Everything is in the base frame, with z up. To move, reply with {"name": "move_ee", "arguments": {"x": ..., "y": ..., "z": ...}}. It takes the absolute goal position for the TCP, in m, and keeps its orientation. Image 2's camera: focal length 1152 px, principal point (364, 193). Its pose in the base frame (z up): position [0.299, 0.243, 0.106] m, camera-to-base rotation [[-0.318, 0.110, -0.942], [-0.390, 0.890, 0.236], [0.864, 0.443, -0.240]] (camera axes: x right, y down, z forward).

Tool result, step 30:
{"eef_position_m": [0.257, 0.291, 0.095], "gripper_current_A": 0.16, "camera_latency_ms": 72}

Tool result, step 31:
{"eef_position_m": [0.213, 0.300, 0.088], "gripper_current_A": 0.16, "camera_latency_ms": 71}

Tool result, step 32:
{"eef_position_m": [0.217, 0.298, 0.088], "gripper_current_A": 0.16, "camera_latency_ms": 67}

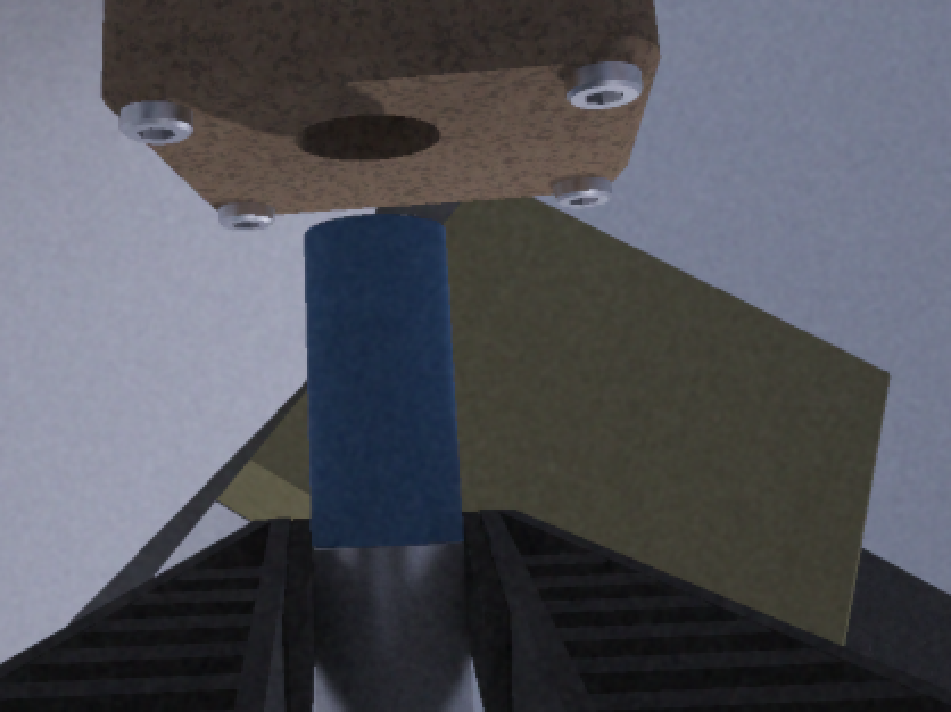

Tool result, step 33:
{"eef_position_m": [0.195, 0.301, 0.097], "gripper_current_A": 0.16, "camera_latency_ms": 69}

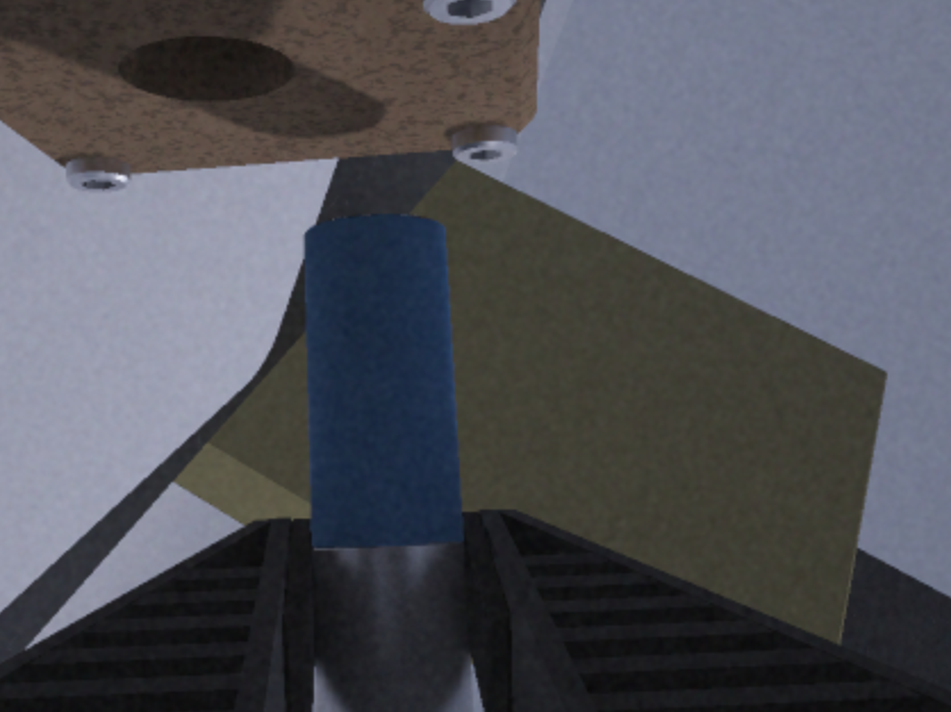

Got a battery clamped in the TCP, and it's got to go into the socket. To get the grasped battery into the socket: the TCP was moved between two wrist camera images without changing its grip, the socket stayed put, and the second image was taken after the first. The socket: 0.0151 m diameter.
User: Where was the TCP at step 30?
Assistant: [0.257, 0.291, 0.095]
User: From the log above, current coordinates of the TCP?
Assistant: [0.195, 0.301, 0.097]
